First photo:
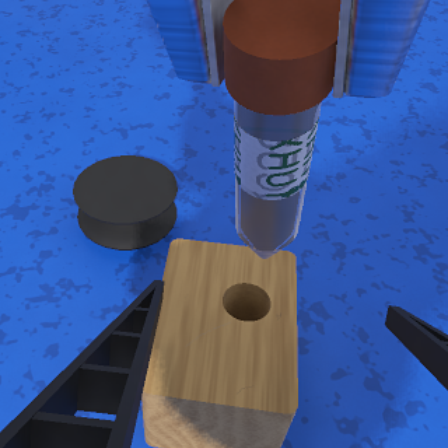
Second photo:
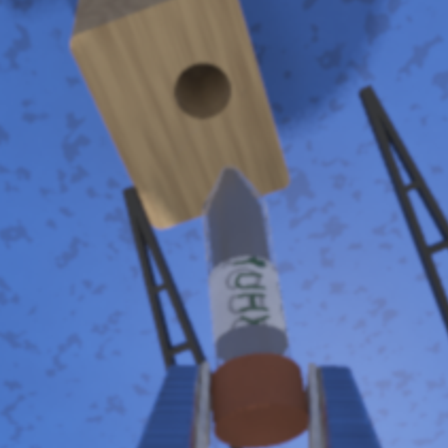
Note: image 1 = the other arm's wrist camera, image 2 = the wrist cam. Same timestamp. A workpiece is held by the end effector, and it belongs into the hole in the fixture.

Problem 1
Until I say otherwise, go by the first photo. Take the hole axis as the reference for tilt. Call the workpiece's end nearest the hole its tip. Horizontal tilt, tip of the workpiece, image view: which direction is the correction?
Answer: Left
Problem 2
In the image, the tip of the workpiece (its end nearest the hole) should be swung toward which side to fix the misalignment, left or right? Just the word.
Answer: left
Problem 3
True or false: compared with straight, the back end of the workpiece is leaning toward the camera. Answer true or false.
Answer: true
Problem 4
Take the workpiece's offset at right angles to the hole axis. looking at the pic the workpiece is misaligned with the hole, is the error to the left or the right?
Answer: to the right
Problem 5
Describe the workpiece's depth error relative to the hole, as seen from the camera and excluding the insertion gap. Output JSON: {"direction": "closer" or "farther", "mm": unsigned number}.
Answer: {"direction": "closer", "mm": 7}
